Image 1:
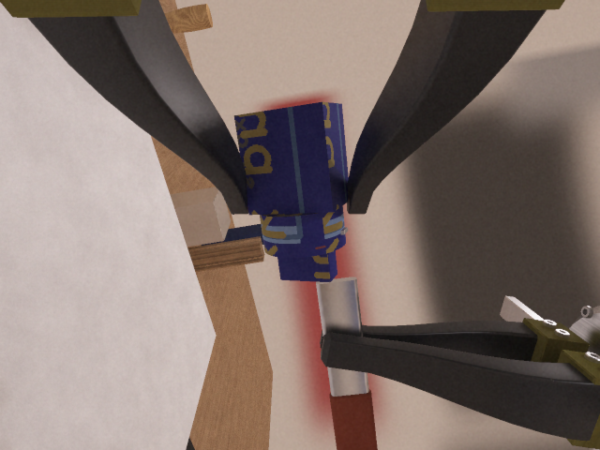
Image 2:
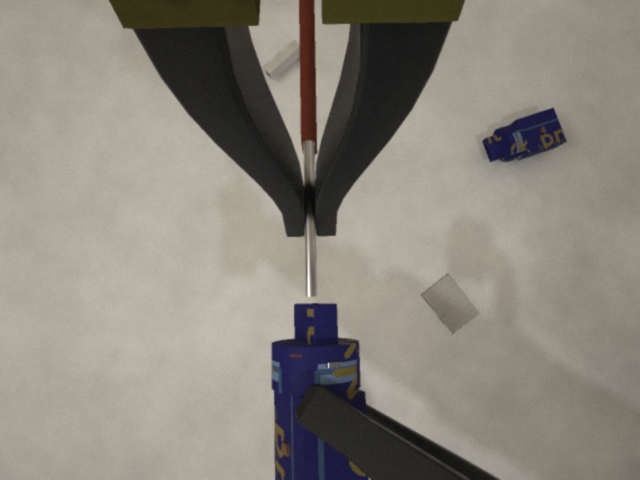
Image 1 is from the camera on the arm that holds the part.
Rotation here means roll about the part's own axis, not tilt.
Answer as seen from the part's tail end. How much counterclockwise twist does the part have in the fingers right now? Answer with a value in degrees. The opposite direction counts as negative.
-22

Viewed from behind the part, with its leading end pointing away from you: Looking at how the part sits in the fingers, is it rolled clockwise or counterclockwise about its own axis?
clockwise
